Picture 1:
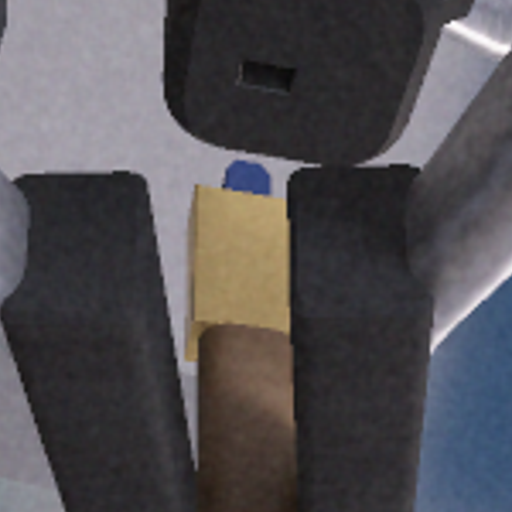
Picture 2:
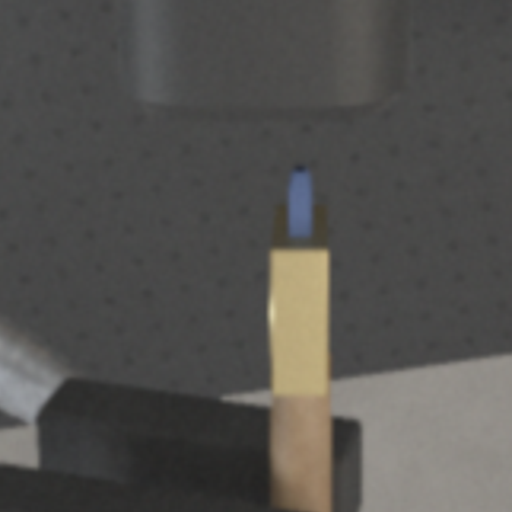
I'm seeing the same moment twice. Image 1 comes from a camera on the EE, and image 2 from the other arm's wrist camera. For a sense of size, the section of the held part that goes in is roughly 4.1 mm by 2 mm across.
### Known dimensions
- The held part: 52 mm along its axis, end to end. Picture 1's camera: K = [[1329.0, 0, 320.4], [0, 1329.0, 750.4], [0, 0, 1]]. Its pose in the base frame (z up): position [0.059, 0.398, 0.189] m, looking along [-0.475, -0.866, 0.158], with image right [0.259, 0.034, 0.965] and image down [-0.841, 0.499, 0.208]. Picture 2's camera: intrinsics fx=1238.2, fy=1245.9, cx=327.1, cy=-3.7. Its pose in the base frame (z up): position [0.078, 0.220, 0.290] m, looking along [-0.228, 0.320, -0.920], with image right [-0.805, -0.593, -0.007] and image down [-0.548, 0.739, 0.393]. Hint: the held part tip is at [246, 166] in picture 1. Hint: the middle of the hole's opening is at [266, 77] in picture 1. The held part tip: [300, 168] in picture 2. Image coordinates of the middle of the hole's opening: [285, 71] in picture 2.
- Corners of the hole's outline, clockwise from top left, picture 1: [244, 60], [294, 70], [288, 93], [239, 84]
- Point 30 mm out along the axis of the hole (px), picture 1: [269, 341]
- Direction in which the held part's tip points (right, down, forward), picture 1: [-0.03, -0.92, 0.39]
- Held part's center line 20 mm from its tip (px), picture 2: [301, 364]
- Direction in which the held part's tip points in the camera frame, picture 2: [0.00, -0.97, -0.25]
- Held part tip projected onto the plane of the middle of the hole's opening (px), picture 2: [299, 66]
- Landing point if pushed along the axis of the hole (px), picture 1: [246, 85]
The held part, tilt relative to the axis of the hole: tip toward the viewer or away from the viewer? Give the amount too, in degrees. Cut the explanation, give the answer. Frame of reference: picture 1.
0°
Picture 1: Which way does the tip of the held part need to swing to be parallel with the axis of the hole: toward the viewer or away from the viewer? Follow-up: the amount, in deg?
0°
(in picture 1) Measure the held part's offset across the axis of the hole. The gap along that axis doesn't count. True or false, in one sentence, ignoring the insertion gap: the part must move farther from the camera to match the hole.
False, it must not move farther from the camera.
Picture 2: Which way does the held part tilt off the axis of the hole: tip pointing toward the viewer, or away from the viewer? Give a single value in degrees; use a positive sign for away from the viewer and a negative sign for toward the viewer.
0
